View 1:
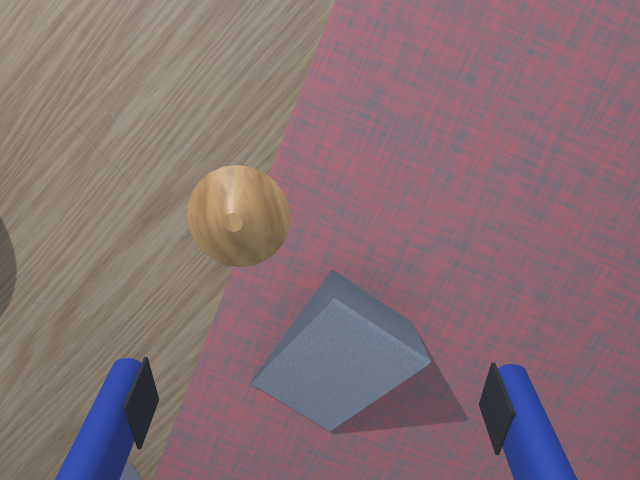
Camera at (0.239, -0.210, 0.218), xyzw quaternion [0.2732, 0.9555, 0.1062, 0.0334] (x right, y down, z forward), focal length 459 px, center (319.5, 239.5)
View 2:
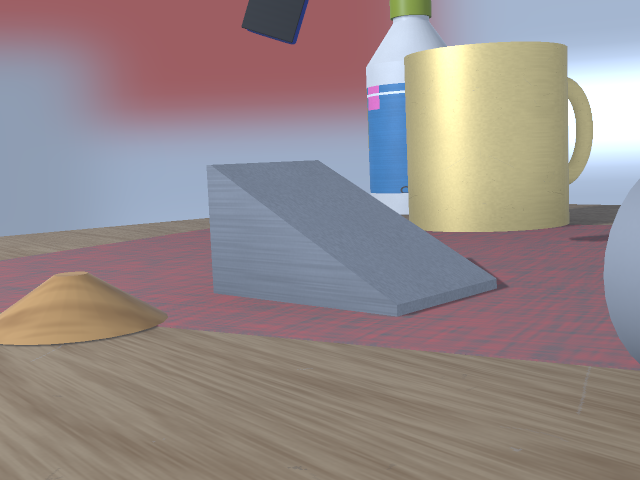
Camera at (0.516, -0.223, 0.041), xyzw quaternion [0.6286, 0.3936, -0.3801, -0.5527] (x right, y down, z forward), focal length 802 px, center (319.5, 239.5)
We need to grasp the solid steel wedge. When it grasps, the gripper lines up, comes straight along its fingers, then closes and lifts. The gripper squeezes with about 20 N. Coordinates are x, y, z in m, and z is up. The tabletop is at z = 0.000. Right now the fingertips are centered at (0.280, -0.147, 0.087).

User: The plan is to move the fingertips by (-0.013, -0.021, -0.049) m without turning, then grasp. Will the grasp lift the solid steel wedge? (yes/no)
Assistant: no

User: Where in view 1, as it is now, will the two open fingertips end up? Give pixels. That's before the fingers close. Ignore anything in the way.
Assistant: (193, 262) and (449, 266)

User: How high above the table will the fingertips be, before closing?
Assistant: 0.039 m

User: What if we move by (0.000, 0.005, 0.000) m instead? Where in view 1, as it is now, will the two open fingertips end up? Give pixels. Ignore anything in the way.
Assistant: (163, 390) and (491, 395)

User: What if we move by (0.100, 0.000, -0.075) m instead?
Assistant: (46, 397) and (253, 400)

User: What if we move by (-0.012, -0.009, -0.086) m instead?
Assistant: (224, 262) and (436, 265)

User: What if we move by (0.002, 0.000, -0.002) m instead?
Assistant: (151, 378) and (475, 383)

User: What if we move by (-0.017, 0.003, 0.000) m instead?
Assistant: (204, 358) and (538, 363)

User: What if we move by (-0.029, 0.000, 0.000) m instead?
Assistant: (229, 333) and (568, 339)
